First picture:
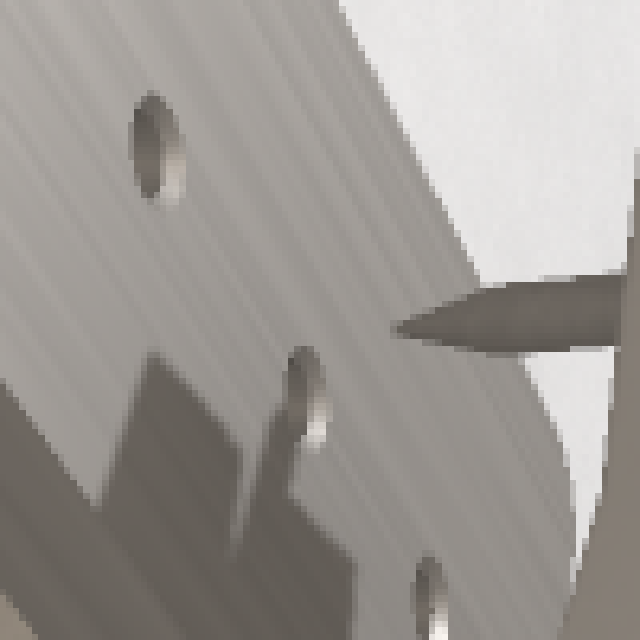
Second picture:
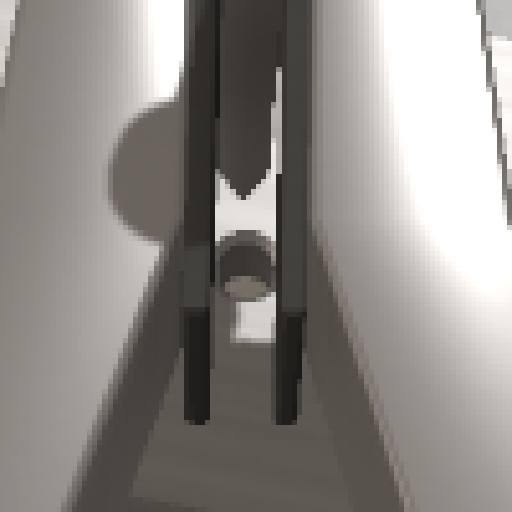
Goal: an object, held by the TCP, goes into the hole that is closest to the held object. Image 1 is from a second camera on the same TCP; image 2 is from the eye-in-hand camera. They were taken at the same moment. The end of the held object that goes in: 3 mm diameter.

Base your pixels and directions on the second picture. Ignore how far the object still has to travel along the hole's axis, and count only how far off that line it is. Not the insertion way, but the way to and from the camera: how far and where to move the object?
3 mm closer to the camera
